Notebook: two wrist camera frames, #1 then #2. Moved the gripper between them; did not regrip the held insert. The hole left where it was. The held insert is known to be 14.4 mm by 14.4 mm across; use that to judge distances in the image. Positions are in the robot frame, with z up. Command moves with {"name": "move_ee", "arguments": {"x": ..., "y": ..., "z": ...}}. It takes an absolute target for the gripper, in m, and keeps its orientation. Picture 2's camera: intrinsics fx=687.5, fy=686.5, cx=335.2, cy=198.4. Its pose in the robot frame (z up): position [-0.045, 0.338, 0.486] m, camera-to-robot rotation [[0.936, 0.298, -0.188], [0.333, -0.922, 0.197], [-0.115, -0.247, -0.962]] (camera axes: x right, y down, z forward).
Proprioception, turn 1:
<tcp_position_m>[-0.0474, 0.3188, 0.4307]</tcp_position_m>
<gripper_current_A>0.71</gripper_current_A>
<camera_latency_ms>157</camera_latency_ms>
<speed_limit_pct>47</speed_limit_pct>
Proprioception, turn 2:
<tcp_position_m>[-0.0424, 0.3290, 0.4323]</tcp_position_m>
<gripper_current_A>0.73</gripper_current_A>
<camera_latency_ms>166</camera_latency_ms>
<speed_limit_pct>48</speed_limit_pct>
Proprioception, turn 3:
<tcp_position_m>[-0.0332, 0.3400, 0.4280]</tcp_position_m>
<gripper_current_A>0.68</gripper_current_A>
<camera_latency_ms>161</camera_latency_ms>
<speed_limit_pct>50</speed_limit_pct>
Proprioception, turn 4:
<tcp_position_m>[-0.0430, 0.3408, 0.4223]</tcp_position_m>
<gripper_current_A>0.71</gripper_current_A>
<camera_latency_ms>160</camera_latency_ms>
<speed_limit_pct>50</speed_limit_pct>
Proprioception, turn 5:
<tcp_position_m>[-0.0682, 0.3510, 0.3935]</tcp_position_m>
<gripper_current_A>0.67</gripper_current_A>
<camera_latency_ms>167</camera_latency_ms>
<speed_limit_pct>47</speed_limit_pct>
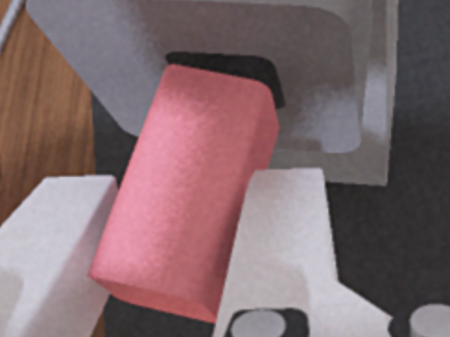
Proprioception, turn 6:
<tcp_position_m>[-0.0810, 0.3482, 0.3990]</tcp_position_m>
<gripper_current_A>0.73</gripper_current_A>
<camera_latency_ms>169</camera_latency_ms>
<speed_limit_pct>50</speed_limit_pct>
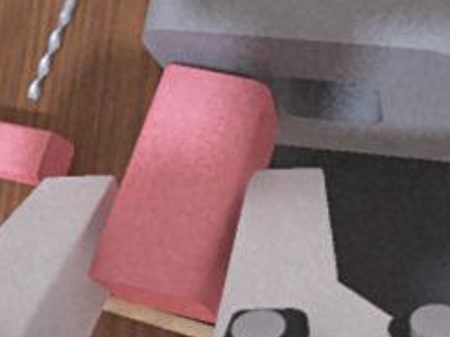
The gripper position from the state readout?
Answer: [-0.0810, 0.3482, 0.3990]
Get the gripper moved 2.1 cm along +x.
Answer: {"name": "move_ee", "arguments": {"x": -0.0600, "y": 0.3482, "z": 0.3990}}
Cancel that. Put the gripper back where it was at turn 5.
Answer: {"name": "move_ee", "arguments": {"x": -0.0682, "y": 0.3510, "z": 0.3935}}
